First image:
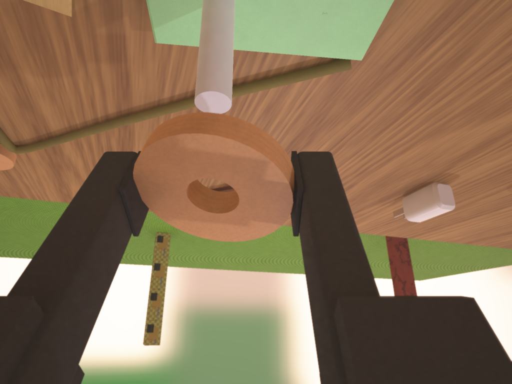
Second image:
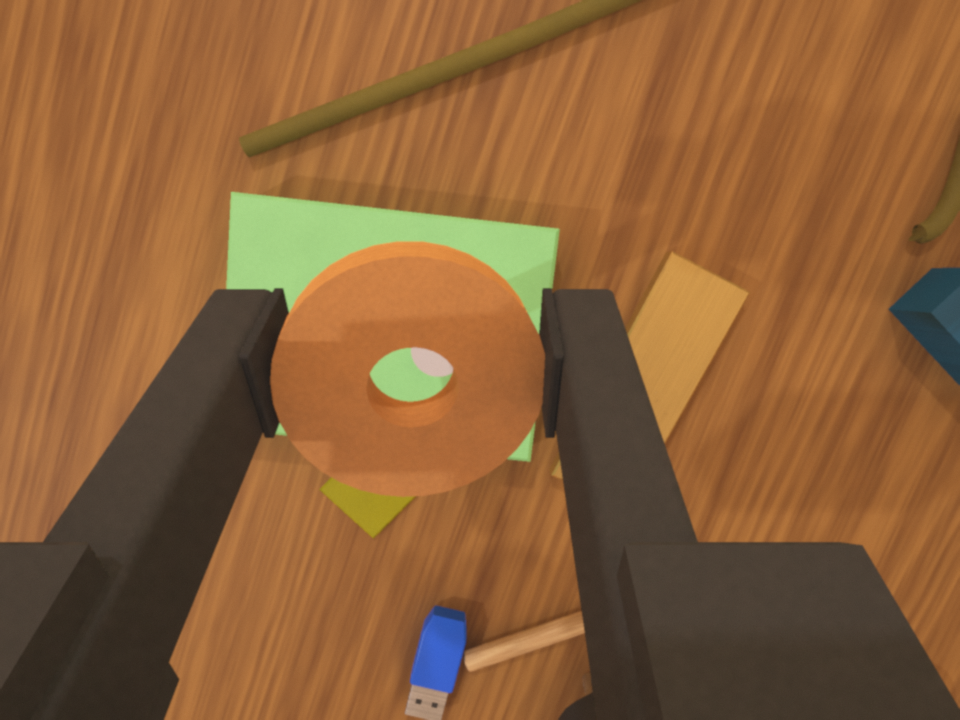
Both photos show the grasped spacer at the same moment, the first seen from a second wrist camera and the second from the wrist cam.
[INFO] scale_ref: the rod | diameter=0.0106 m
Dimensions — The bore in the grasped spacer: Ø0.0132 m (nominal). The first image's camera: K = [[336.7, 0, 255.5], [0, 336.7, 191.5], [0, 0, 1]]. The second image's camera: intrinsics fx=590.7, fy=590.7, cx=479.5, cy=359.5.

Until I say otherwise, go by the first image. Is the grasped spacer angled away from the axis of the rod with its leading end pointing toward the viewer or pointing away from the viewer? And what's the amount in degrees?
17.8 degrees away
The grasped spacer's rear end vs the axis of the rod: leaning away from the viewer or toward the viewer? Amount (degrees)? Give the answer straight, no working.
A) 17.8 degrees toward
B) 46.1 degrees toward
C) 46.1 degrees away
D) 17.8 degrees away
A
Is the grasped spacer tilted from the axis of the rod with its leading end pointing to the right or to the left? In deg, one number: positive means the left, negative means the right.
-10.0
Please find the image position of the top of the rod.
(213, 103)
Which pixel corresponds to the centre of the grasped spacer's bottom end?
(219, 175)
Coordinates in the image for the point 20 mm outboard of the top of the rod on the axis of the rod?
(209, 166)
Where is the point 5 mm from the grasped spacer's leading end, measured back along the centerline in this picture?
(215, 189)
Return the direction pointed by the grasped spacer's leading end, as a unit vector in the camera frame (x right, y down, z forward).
[0.13, -0.74, 0.65]
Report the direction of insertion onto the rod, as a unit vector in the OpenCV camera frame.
[0.00, -0.92, 0.38]
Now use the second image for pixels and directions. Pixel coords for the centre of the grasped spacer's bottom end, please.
(411, 364)
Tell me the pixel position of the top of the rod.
(438, 349)
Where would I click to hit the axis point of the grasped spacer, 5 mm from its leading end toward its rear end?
(412, 380)
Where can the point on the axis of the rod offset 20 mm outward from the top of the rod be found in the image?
(429, 365)
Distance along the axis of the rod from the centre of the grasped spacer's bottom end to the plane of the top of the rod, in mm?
22.4 mm
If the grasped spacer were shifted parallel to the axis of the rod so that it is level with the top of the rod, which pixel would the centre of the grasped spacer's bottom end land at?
(424, 347)
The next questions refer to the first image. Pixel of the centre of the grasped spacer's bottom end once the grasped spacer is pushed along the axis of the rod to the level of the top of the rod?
(222, 104)
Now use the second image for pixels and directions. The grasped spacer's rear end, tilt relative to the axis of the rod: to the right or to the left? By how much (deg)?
7.5 degrees right
